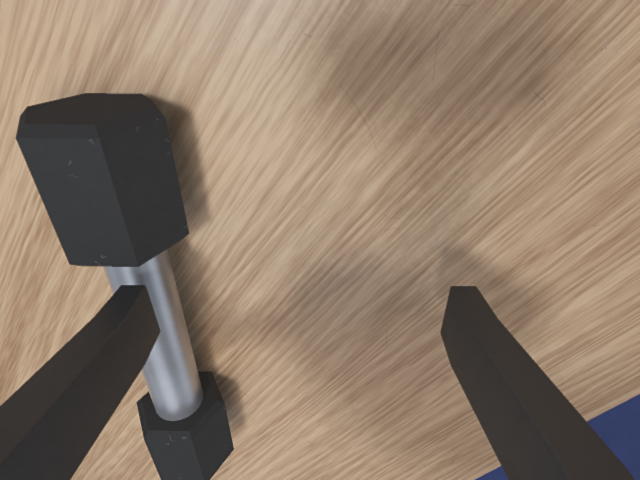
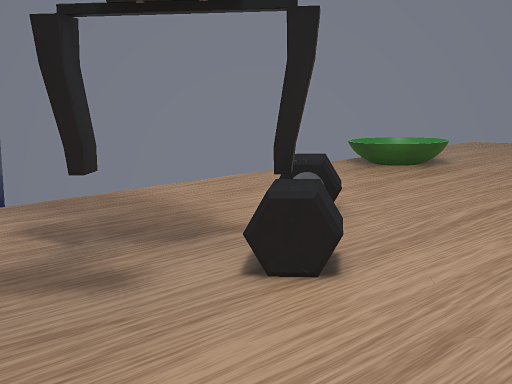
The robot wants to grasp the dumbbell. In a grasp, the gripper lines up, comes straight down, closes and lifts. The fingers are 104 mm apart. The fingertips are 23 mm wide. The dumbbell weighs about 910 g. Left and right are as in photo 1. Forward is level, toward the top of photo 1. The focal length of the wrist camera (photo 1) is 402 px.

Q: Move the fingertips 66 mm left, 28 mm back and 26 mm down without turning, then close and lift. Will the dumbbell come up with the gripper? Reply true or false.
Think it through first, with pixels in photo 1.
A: Open fingertips: [43, 313] and [272, 314]
Their height above the table: 16 mm
Way in: clear.
The fingers overlap it by 16 mm from their tips.
Width at the pads: 23 mm
Once gripped, the pads press on it head-on.
Weight: about 910 g
Center of mass: [158, 331], 7 mm horizontally from the middle of where it's gripped
The pads can hold that.
Answer: true

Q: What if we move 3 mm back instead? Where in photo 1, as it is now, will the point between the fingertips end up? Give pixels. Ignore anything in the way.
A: [298, 316]

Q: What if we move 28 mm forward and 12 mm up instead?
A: [293, 267]
